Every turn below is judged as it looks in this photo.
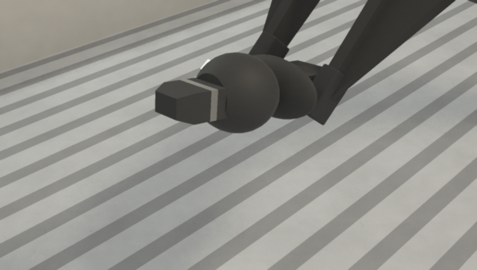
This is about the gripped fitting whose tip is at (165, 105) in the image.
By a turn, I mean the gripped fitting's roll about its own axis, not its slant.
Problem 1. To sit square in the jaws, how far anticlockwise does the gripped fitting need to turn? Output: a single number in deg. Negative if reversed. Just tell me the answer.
-12
